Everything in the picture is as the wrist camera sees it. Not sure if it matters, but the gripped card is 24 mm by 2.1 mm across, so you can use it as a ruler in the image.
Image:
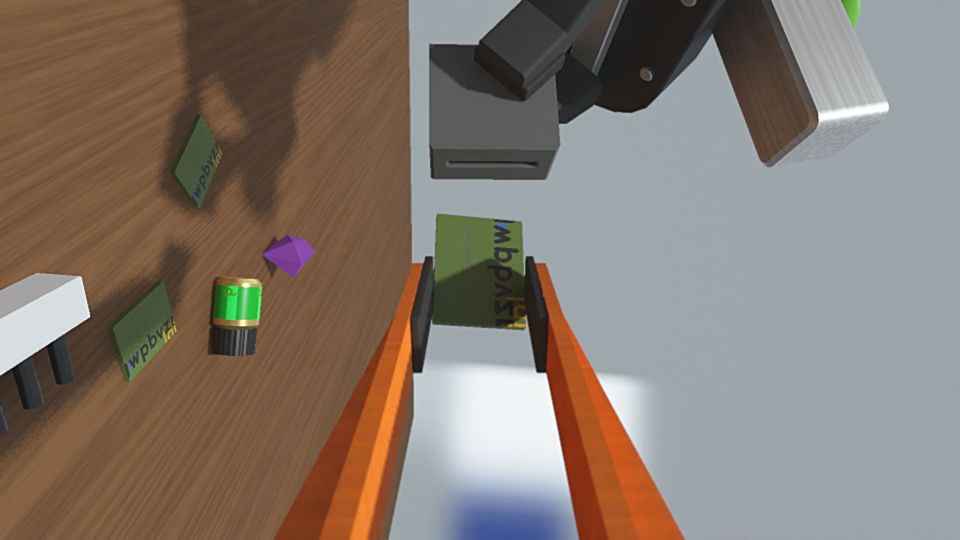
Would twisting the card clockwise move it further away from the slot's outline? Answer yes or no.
Yes
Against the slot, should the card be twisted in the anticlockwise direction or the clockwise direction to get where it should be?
anticlockwise
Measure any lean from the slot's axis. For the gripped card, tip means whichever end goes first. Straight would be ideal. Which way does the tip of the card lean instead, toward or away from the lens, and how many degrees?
Away from the lens, 10°
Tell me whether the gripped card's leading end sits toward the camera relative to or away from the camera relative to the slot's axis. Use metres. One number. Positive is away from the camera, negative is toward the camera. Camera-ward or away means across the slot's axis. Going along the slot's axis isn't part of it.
0.0048
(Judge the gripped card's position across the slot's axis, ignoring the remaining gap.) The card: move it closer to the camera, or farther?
Closer
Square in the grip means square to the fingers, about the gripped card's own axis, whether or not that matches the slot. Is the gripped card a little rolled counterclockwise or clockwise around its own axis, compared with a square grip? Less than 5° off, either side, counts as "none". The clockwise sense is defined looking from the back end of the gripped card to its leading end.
clockwise
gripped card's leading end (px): (479, 218)
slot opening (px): (492, 164)
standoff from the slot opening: 0.0143 m
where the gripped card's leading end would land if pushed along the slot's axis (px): (478, 172)
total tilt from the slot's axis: 10°
